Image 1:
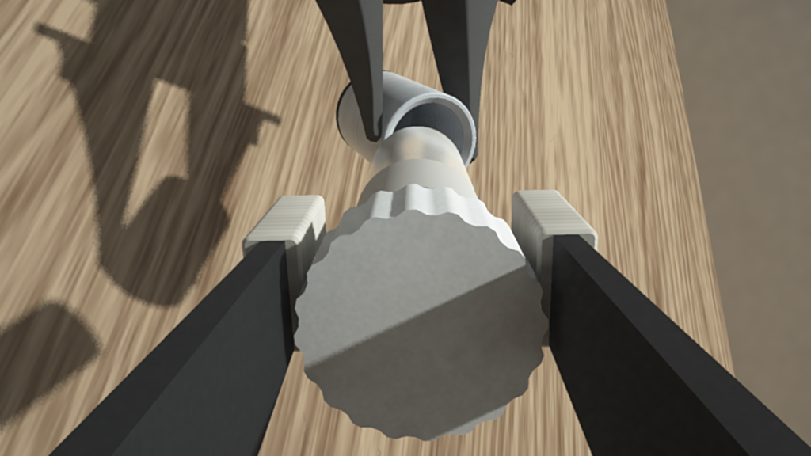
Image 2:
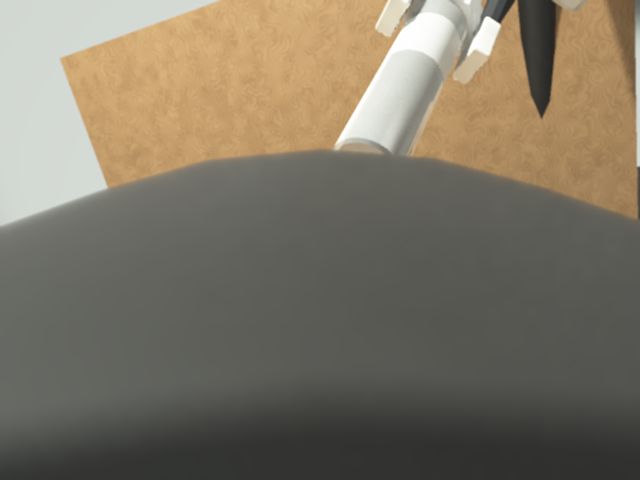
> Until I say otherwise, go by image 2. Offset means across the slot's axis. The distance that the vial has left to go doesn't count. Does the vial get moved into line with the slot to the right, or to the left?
left
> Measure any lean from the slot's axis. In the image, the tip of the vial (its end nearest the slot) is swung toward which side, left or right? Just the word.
left
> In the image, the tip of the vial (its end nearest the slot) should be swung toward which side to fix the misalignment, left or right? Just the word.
right
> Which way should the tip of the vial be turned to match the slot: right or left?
Right
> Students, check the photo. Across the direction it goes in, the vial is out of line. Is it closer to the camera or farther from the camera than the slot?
Farther
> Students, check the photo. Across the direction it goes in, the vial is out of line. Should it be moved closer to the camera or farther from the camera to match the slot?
Closer
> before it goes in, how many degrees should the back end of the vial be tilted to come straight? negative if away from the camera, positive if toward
+3°
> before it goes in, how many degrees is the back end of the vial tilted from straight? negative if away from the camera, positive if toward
-3°
